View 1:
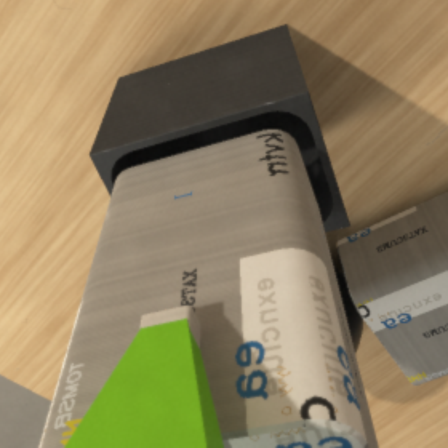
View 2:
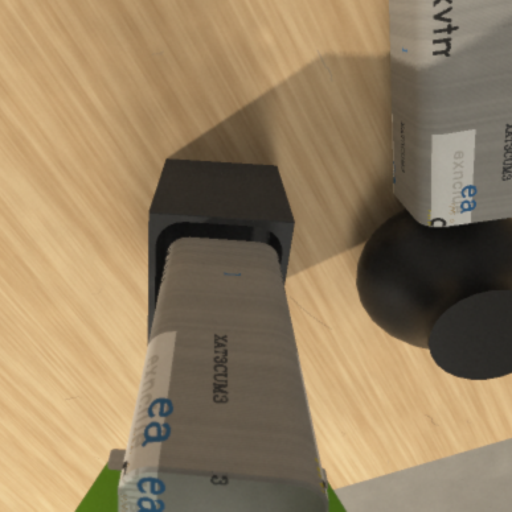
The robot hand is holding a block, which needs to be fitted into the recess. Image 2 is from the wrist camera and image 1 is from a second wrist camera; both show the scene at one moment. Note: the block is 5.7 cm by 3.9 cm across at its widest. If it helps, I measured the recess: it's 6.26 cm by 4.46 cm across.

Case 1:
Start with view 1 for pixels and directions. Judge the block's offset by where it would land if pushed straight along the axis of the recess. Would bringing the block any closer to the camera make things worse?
No

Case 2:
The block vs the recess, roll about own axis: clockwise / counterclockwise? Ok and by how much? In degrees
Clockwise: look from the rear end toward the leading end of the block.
0°

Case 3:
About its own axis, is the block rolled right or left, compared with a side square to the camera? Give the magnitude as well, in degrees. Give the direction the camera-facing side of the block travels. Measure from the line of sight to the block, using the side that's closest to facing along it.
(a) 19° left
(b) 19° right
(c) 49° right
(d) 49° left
a
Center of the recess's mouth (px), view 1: (221, 191)
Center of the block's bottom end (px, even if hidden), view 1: (216, 199)
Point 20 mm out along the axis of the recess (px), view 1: (221, 236)
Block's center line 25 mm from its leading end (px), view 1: (216, 258)
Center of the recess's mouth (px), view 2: (214, 298)
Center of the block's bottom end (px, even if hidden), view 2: (218, 305)
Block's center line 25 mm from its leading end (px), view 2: (217, 354)
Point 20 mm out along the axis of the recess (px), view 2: (213, 335)
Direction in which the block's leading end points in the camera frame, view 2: [0.07, -0.42, 0.90]
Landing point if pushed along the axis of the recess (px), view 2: (218, 303)
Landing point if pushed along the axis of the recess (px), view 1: (216, 197)
